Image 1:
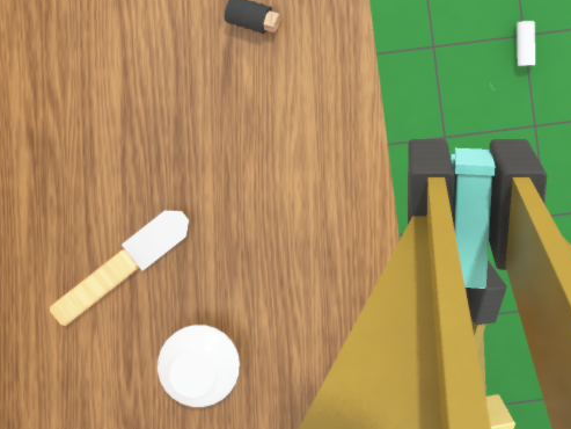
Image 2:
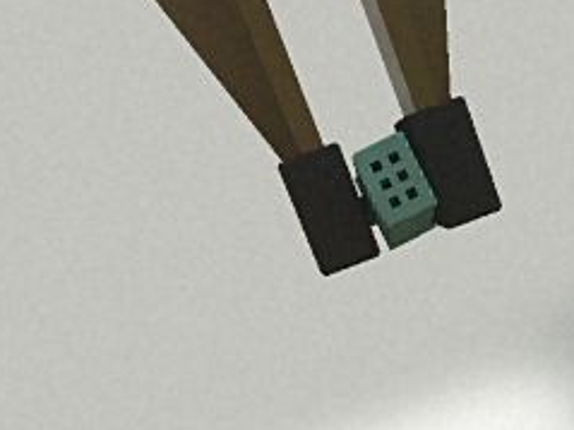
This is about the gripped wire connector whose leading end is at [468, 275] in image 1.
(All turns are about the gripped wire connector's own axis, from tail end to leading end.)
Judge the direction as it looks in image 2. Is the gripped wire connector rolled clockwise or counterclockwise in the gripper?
counterclockwise
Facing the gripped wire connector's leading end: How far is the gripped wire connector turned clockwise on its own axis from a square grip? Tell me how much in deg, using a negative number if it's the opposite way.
-6
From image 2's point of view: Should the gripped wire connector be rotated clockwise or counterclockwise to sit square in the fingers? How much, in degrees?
clockwise, 6 deg
